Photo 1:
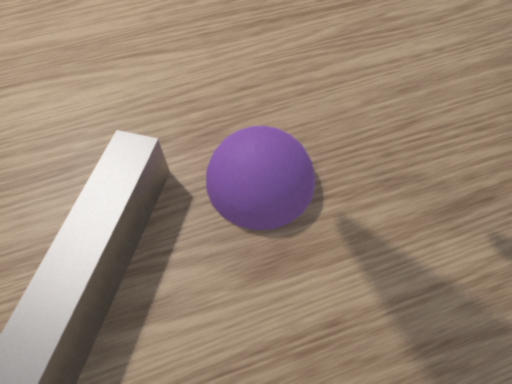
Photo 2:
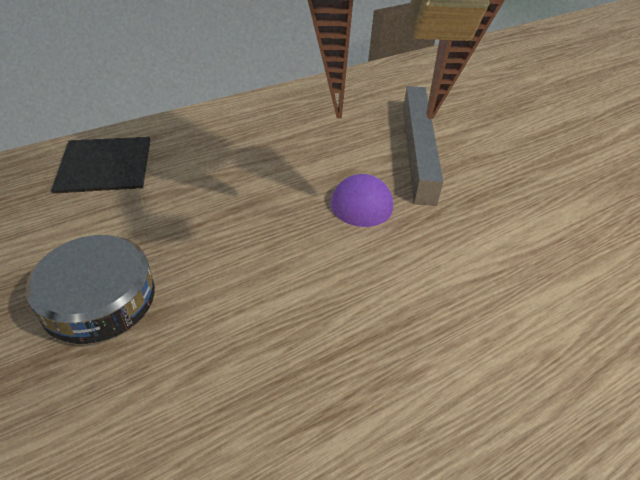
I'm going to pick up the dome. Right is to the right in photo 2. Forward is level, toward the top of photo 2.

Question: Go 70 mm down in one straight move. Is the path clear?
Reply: Yes.
